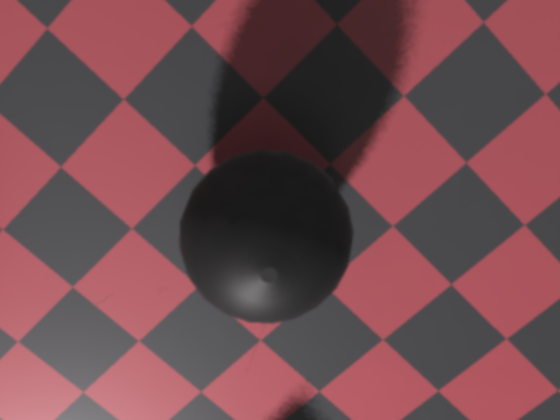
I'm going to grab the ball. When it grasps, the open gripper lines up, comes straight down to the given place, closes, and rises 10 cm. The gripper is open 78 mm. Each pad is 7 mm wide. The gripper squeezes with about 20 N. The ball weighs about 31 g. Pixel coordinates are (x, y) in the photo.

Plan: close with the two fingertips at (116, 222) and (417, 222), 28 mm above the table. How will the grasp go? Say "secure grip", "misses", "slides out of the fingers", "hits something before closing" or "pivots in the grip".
secure grip
